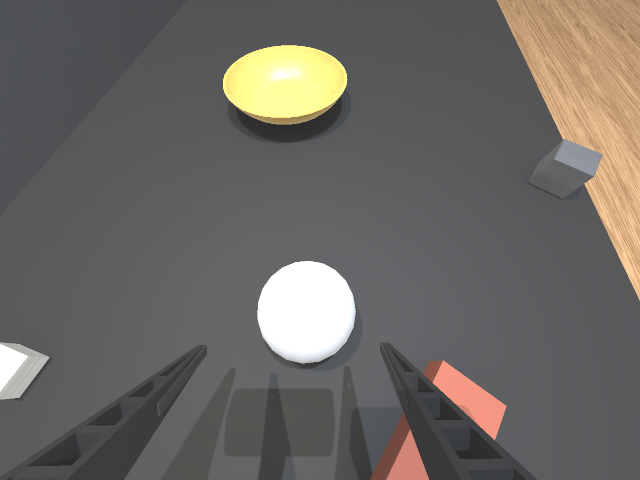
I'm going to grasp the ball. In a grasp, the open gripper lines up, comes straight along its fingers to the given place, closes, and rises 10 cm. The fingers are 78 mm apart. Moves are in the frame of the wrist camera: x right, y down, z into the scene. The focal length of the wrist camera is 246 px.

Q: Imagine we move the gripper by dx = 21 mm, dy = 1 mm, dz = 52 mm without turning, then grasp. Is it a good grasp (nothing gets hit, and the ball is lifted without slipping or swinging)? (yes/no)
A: no

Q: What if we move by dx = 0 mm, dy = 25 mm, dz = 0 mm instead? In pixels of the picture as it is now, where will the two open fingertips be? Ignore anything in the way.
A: (206, 404) and (379, 401)

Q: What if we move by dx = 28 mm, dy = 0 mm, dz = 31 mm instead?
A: (280, 325) and (415, 323)

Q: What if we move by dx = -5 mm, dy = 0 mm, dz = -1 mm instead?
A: (194, 350) and (368, 347)

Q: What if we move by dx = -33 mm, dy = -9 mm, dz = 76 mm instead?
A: (209, 293) and (311, 291)

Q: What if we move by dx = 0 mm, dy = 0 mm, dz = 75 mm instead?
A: (252, 305) and (355, 303)

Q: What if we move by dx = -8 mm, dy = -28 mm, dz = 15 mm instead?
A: (205, 281) and (358, 279)

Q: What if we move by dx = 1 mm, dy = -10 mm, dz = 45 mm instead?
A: (241, 303) and (364, 301)

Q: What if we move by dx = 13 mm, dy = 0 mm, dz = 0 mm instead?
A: (236, 349) and (409, 347)
